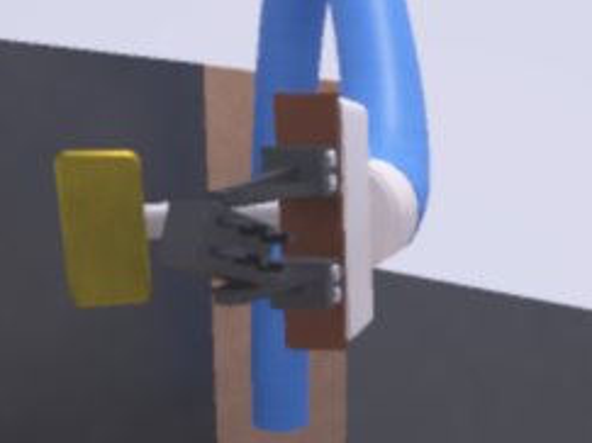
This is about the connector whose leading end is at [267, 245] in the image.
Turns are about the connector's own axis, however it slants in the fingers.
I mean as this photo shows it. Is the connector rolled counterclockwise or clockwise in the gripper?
Clockwise
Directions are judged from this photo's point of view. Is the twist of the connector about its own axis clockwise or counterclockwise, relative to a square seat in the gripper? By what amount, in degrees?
20° clockwise
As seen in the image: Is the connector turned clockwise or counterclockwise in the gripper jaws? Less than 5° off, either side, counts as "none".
Clockwise
